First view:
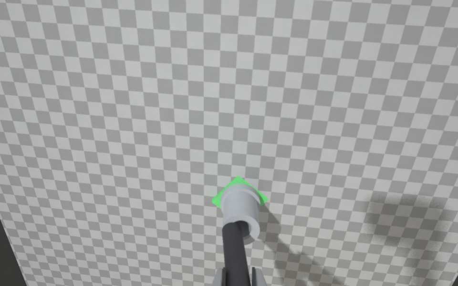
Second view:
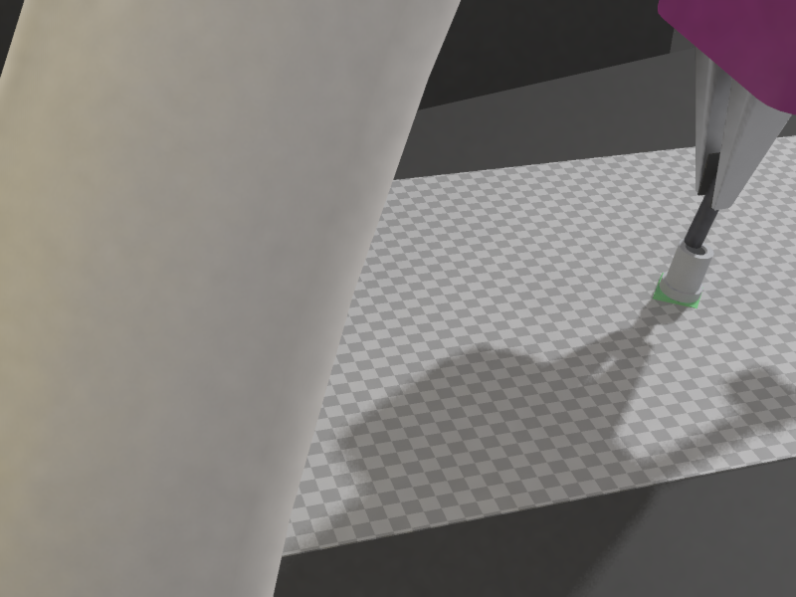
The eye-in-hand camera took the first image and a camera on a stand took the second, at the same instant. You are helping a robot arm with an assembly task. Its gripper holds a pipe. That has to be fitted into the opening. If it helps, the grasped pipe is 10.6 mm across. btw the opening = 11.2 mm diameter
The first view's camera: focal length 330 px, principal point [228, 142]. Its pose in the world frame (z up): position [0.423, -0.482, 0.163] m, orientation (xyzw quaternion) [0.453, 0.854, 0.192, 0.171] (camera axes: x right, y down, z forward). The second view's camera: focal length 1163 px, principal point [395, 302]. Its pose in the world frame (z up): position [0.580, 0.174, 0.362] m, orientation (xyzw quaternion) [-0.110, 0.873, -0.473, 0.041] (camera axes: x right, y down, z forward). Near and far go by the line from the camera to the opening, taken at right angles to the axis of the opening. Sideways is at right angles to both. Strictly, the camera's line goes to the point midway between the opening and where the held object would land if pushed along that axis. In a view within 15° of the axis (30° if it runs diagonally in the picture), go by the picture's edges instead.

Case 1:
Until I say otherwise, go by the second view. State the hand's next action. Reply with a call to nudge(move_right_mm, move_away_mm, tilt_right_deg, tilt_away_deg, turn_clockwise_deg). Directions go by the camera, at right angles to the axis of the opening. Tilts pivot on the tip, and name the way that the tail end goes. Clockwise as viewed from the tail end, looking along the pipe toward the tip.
nudge(3.1, -3.9, -3, 4, 0)
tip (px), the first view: [231, 230]
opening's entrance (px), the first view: [241, 230]
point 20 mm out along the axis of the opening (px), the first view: [241, 256]
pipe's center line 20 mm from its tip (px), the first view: [235, 256]
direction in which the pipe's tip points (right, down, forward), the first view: [-0.07, -0.38, 0.92]
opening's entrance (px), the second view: [696, 248]
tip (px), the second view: [692, 242]
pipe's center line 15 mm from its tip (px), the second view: [702, 222]
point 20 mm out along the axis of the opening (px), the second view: [708, 219]
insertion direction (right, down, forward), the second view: [-0.18, 0.79, 0.59]
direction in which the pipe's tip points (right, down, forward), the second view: [-0.21, 0.73, 0.65]
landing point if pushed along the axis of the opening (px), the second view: [692, 243]
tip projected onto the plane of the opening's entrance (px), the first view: [231, 229]

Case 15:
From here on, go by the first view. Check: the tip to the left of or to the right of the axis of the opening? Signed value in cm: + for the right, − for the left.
-0.50
